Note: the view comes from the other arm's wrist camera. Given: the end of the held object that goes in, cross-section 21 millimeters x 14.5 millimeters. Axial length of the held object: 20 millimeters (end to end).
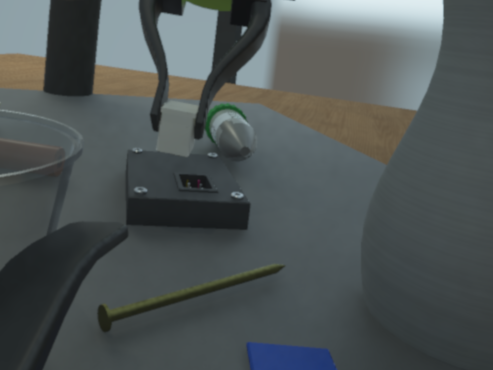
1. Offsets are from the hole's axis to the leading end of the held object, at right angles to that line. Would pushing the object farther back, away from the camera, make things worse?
No
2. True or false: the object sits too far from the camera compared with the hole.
False
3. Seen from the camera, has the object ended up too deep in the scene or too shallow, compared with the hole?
Too shallow
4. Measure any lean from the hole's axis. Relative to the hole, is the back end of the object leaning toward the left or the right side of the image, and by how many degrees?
Toward the right side, 3.6 degrees
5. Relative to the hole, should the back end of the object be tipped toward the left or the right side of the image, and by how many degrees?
Toward the left side, 3.6 degrees
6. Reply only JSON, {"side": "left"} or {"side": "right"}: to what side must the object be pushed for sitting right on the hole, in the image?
{"side": "right"}
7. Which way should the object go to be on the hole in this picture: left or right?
right
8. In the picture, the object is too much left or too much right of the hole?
Too much left
